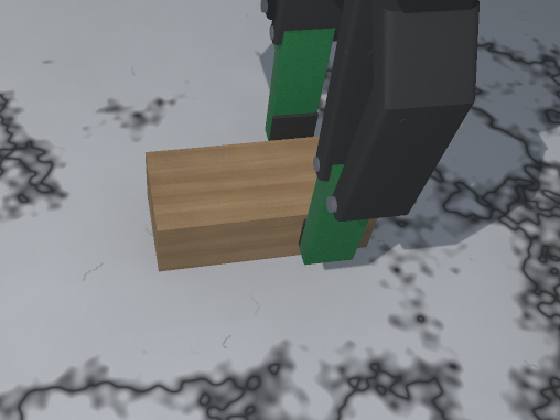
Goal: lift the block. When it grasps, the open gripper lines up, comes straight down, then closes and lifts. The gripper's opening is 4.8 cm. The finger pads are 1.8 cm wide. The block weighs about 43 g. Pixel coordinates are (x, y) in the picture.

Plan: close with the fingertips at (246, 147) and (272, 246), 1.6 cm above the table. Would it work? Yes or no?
Yes
